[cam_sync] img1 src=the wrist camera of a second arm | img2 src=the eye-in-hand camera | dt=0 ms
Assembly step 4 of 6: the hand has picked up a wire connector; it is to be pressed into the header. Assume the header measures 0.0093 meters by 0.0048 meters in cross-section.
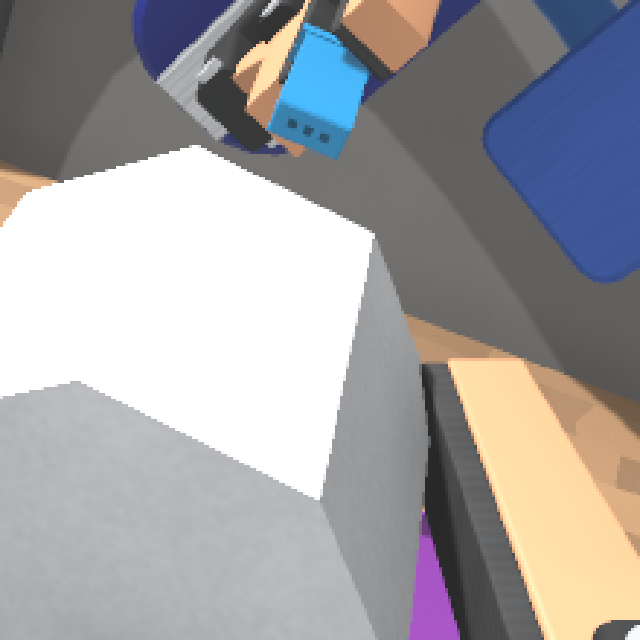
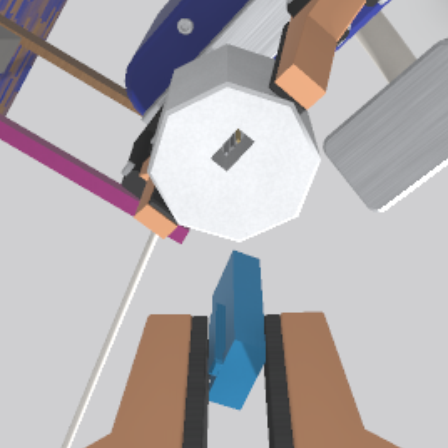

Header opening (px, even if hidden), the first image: (228, 388)
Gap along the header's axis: 51 mm
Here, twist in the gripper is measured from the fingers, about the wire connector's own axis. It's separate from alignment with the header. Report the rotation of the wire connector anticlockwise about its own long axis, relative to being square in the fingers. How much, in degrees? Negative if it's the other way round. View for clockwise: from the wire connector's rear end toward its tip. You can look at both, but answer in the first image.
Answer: -22
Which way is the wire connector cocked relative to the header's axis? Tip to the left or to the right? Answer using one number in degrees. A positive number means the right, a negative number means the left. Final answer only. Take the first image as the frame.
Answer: 0
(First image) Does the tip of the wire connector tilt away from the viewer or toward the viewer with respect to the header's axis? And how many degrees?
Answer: 0°
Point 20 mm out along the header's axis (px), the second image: (232, 189)
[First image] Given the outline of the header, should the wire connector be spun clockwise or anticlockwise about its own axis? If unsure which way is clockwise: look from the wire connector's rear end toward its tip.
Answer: Clockwise
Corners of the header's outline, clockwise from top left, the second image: (238, 128), (254, 141), (227, 171), (210, 158)
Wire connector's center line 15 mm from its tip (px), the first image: (324, 82)
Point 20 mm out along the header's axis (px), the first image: (268, 268)
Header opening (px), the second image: (232, 150)
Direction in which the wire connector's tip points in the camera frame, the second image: [-0.01, -0.43, 0.90]
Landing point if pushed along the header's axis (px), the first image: (223, 379)
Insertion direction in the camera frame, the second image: [-0.01, -0.43, 0.90]
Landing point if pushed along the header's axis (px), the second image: (233, 153)
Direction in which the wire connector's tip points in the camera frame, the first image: [-0.24, 0.43, -0.87]
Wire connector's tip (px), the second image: (235, 276)
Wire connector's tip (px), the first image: (308, 130)
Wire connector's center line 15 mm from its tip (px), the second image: (236, 331)
